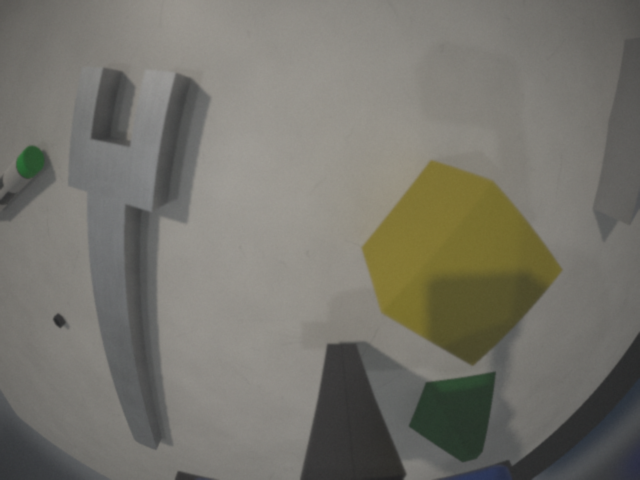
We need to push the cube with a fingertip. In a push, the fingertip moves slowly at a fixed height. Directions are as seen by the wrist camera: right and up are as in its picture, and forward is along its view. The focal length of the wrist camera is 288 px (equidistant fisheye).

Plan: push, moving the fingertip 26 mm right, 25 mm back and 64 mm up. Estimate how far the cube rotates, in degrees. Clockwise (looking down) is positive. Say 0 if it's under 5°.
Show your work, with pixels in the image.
The push goes from (340, 354) to (409, 224).
In the image, it goes mostly up.
The center of mass is at (456, 258). Projected to the push's height, it's at (442, 243).
The push's line passes left of the center of mass.
Pushing up, left of the center of mass, turns it clockwise.
Answer: 45

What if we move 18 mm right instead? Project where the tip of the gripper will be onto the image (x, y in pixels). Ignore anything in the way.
(375, 353)

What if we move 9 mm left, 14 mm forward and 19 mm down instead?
(321, 375)
